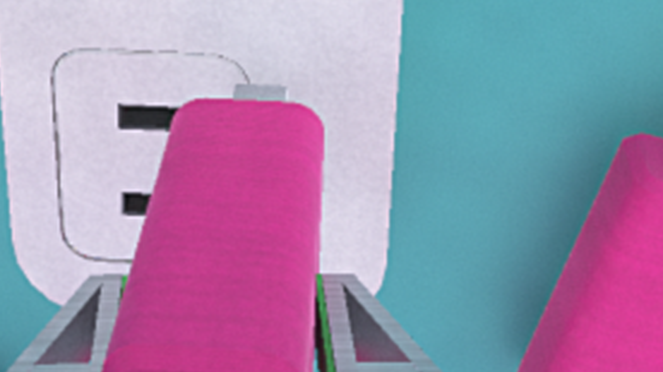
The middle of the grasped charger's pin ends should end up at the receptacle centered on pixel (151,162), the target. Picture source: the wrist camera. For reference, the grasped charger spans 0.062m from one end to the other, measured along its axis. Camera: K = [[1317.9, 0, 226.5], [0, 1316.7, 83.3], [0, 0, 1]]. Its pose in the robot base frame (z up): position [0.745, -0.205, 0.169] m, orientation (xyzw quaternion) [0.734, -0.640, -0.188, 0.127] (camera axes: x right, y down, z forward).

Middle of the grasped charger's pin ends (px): x=260, y=133
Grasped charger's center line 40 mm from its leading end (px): x=228, y=334
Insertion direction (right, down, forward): [0.11, -0.43, 0.90]
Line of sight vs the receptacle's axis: 30 deg
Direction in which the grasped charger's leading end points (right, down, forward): [0.10, -0.46, 0.88]
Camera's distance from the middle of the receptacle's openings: 16.9 cm
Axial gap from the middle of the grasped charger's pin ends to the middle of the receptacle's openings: 0.4 mm
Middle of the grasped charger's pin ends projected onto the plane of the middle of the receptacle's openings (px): x=261, y=132

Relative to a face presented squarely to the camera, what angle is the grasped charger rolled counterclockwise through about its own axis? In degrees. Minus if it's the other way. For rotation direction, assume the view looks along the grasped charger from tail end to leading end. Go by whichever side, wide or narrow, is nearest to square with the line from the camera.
7

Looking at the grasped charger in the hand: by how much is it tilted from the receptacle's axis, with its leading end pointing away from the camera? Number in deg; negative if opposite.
-2

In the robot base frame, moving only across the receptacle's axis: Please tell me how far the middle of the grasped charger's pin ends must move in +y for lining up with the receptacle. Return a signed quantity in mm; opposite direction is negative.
13.3

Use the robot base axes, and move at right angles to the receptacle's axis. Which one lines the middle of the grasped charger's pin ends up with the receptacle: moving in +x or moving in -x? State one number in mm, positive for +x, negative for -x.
-6.6

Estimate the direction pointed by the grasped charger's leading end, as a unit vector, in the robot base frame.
[0.03, 0.01, -1.00]

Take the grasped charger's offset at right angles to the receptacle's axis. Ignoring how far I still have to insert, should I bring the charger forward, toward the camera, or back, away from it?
I should bring it back.

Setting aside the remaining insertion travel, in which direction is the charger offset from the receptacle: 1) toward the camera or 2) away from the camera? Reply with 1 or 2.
1

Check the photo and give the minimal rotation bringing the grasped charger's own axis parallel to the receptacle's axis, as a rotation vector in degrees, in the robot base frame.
[-1, 2, 0]

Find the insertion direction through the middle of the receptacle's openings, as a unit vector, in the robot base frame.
[0.00, 0.00, -1.00]

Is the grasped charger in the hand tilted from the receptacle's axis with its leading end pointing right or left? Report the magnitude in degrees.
Left, 1 deg
